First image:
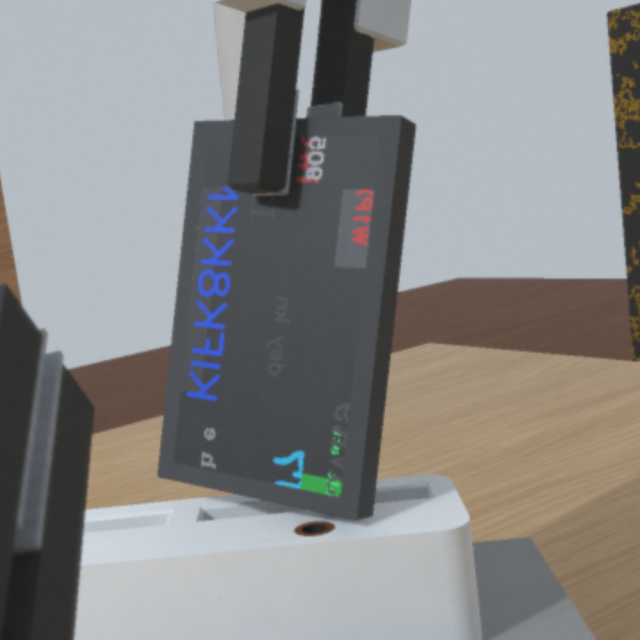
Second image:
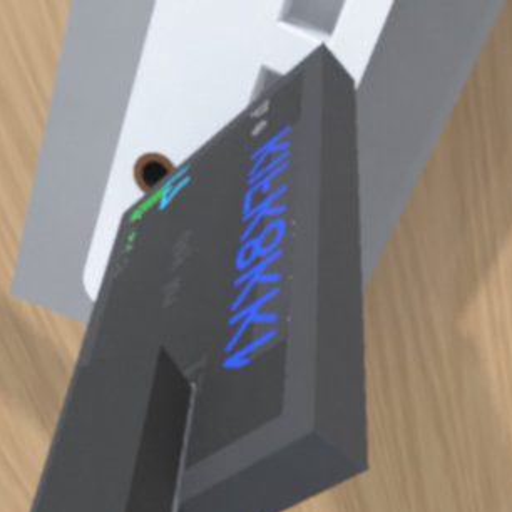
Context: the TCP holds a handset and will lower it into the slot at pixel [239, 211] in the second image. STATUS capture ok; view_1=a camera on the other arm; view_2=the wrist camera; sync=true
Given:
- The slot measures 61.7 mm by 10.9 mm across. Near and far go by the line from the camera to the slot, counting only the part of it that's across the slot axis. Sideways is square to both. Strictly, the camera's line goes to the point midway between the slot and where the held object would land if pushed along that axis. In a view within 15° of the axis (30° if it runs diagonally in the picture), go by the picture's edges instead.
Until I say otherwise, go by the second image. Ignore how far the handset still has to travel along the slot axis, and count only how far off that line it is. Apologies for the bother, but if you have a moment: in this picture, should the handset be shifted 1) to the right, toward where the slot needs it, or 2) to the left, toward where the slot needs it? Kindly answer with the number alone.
1
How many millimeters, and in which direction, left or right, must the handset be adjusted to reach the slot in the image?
8.1 mm, right
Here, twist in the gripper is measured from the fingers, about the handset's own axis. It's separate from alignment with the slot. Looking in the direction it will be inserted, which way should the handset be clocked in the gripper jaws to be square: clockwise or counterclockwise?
Clockwise
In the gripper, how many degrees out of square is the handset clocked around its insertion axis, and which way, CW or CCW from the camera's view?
19° CCW
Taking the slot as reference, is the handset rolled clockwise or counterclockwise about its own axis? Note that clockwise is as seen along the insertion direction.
clockwise
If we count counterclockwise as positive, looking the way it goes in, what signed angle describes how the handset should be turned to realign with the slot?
28°
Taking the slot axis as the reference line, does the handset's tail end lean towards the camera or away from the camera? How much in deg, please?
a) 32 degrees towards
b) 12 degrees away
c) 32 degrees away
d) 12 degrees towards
b
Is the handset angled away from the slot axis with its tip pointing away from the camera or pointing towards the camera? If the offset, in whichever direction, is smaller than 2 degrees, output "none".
towards
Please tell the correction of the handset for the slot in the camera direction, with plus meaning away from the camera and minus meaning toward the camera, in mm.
+12.6 mm
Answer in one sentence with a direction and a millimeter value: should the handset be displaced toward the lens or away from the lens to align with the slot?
It should be displaced 12.6 mm away from the lens.
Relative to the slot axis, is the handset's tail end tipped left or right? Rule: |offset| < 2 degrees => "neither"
right
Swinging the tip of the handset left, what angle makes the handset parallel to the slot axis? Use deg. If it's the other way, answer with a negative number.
-11
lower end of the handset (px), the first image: (259, 496)
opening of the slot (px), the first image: (313, 502)
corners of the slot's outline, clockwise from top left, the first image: (202, 507), (425, 484), (431, 496), (199, 520)
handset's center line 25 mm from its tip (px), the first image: (269, 402)
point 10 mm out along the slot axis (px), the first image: (308, 466)
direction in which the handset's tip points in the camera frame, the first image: [-0.10, 0.99, 0.03]
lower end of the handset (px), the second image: (230, 150)
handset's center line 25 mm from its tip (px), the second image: (219, 217)
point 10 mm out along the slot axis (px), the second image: (232, 225)
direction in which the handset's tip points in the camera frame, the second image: [0.01, -0.75, 0.66]
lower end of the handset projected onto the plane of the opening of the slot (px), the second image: (234, 144)
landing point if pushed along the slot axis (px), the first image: (262, 514)
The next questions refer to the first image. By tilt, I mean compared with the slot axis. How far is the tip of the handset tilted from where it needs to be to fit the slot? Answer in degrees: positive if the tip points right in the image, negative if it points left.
-14°
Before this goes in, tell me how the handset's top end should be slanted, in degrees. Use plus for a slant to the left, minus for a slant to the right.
+14°
